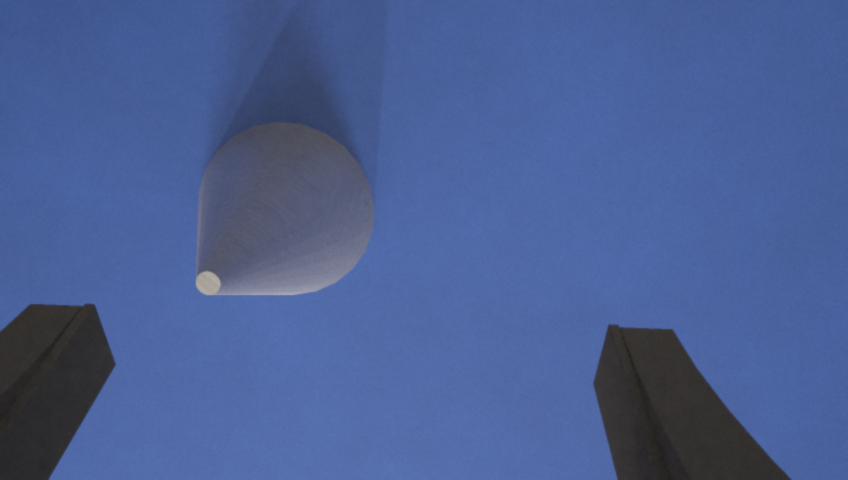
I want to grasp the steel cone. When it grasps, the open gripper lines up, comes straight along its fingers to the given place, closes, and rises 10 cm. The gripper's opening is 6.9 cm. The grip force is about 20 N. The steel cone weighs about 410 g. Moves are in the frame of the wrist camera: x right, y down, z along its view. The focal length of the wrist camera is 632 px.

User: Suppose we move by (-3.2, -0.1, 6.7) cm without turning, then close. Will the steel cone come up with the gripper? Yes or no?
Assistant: No

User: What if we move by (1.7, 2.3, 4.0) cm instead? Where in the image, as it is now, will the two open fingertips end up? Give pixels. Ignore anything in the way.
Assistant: (291, 419) and (630, 433)

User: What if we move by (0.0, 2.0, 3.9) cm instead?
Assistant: (204, 403) and (545, 417)

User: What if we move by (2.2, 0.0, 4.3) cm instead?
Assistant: (317, 303) and (649, 316)

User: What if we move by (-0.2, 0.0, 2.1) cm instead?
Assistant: (158, 316) and (556, 332)
